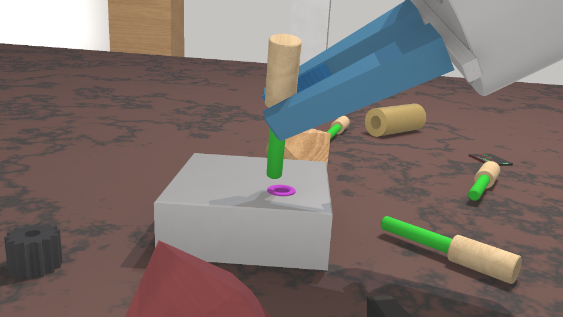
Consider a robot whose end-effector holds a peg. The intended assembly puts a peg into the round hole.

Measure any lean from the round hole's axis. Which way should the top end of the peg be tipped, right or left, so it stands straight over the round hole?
It should be tipped left.

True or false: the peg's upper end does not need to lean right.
true

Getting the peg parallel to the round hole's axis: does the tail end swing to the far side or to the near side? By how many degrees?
18° to the far side

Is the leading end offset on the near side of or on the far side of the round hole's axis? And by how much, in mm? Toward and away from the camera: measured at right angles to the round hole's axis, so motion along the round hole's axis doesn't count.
0.4 mm to the near side
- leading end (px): (274, 175)
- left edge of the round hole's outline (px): (273, 188)
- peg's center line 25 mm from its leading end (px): (277, 135)
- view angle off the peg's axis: 53°
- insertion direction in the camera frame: [-0.06, 0.96, 0.28]
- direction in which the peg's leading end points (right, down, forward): [-0.08, 0.82, 0.57]
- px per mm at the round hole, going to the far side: 0.7

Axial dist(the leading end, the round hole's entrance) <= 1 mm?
no
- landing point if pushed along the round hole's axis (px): (273, 189)
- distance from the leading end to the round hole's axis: 4.3 mm
